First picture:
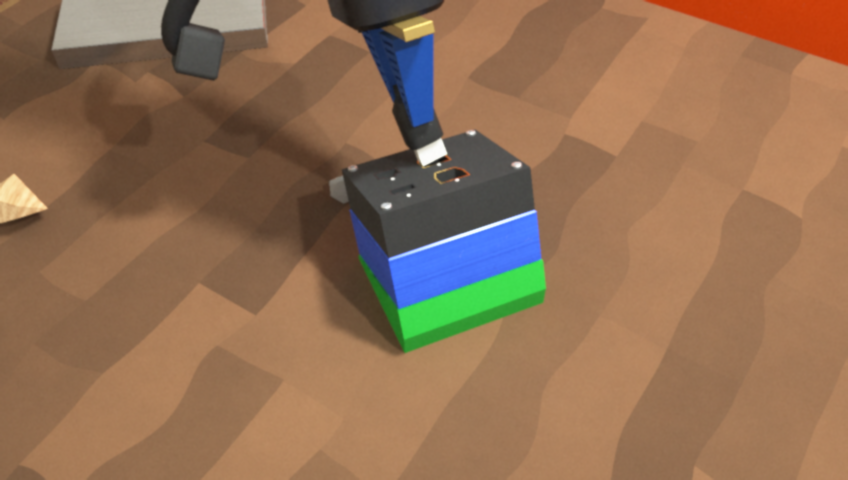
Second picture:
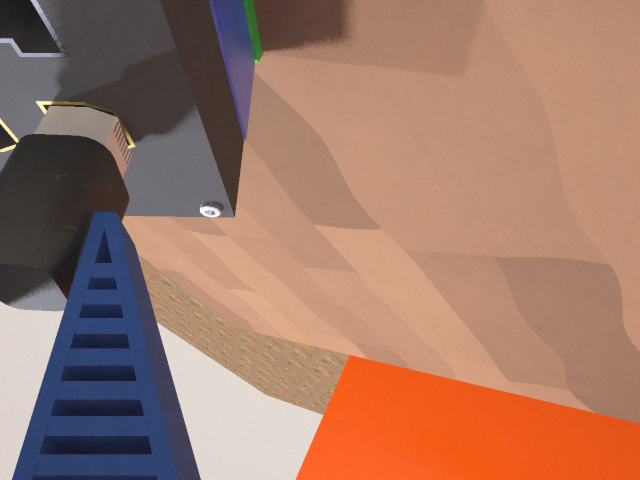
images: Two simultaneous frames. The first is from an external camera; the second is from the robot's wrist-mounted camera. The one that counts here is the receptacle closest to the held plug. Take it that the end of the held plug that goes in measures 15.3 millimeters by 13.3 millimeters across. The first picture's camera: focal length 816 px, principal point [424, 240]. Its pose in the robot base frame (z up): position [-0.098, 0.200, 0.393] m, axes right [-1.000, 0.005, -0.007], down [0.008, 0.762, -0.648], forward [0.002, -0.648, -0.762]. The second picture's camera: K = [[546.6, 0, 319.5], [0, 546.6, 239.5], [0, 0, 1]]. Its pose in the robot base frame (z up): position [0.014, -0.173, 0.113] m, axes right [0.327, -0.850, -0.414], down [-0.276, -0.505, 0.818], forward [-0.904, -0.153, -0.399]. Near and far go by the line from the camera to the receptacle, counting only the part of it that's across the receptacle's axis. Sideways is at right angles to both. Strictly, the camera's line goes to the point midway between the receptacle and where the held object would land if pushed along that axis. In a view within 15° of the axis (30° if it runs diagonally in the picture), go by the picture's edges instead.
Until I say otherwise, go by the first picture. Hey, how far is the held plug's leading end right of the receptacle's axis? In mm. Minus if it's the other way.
-0.5
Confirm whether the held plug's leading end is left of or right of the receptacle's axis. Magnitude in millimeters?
Left, 0.5 mm
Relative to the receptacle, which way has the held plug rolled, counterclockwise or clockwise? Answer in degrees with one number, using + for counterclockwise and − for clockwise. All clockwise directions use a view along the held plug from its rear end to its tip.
-1.6
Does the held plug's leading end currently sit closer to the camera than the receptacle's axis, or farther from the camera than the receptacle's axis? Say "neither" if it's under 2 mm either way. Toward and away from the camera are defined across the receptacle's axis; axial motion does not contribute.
neither
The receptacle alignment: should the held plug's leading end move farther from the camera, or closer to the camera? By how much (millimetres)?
Closer, 1.1 mm
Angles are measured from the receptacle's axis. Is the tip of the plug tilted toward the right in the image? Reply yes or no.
yes
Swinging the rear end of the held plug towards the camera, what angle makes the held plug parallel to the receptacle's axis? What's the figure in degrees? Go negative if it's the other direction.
-4.2
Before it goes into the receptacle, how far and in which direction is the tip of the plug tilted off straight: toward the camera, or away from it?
4.2° away from the camera
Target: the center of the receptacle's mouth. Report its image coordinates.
[432, 159]
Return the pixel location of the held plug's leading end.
[431, 156]
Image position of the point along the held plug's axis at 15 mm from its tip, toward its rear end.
[422, 133]
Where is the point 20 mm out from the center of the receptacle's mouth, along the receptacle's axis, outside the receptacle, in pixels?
[427, 127]
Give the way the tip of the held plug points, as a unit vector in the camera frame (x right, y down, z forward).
[0.33, 0.78, 0.52]
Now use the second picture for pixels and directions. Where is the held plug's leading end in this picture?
[94, 135]
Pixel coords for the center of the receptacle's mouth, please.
[90, 129]
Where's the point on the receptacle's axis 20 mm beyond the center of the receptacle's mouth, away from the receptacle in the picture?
[68, 209]
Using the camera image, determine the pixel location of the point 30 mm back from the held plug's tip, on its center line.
[43, 246]
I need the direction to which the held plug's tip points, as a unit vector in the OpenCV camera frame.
[0.05, -0.78, 0.62]
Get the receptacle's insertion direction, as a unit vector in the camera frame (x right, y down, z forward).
[0.03, -0.89, 0.45]
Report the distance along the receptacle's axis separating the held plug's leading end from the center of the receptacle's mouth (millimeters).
1.7 mm
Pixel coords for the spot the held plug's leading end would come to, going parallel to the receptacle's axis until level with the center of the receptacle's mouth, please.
[96, 128]
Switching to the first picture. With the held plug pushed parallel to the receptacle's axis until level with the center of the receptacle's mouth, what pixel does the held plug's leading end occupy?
[431, 159]
